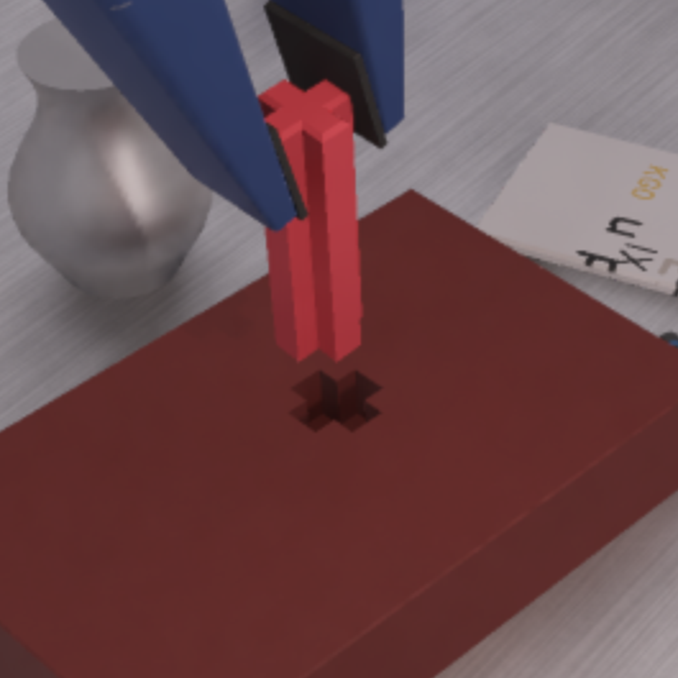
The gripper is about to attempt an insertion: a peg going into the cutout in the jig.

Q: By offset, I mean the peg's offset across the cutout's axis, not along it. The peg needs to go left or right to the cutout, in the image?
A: Right
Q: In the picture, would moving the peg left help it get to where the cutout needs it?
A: No
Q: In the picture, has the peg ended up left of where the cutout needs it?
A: Yes
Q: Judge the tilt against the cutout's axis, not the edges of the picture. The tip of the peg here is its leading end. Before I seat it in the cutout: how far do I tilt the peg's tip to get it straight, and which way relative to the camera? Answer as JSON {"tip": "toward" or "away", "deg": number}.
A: {"tip": "toward", "deg": 7}
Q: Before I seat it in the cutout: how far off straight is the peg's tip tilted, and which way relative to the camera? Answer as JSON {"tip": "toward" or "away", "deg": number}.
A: {"tip": "away", "deg": 7}
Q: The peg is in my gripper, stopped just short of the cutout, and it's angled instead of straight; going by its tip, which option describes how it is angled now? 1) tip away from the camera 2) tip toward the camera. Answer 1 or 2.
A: 1
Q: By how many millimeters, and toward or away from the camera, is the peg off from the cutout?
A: 2.1 mm away from the camera.
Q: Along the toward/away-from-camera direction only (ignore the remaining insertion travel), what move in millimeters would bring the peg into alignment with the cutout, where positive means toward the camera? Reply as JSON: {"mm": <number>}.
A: {"mm": 2.1}
